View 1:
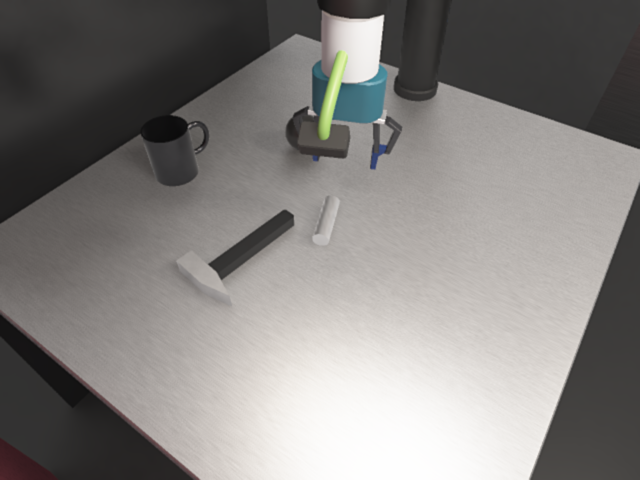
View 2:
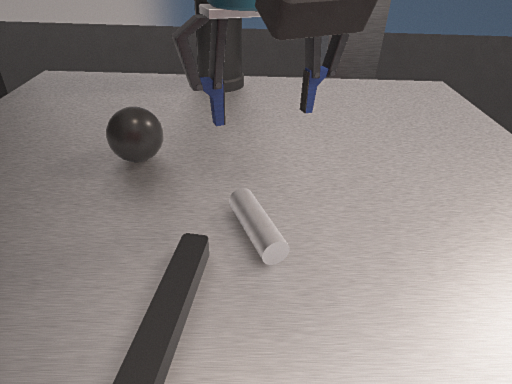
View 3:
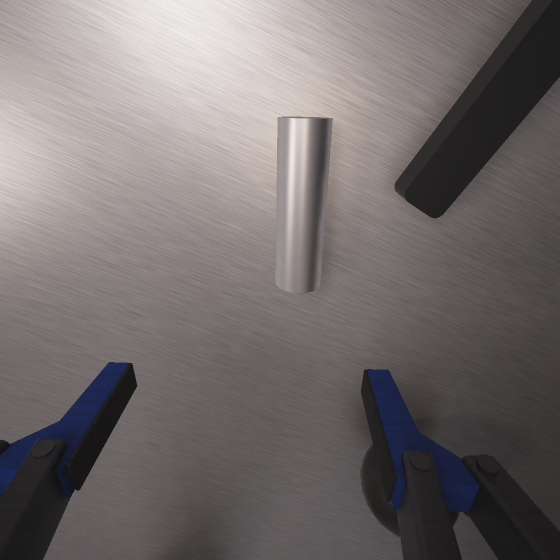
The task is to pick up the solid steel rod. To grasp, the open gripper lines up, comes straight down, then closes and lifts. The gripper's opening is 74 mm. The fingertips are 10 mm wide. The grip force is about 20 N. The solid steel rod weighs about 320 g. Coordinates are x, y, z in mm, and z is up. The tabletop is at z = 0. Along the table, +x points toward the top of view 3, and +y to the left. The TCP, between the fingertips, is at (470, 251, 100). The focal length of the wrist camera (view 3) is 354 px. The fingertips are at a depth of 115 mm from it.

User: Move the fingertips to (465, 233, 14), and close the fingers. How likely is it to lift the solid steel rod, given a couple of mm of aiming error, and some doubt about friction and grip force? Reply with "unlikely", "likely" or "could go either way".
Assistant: could go either way
